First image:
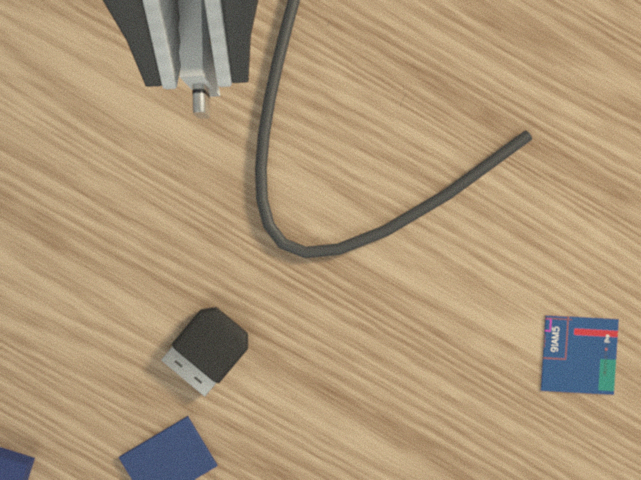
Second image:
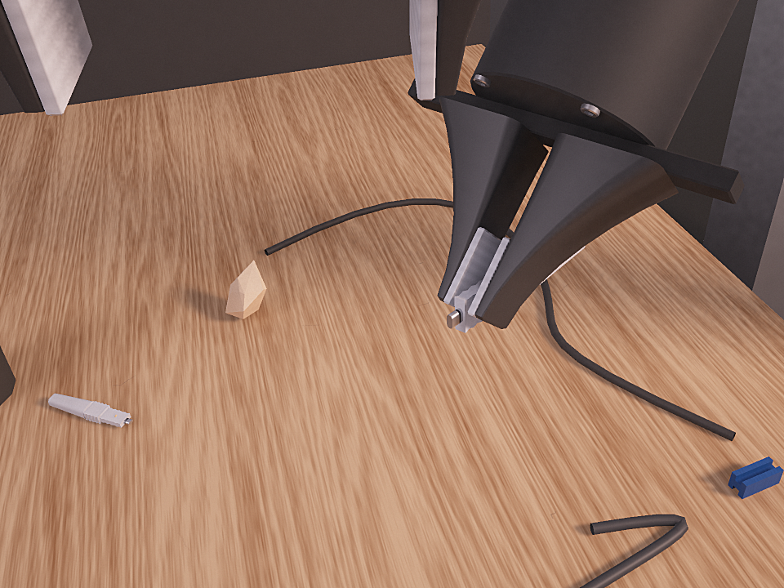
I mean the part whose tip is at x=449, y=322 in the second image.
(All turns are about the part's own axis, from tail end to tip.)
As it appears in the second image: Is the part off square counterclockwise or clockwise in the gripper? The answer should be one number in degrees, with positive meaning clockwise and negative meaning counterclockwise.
-6
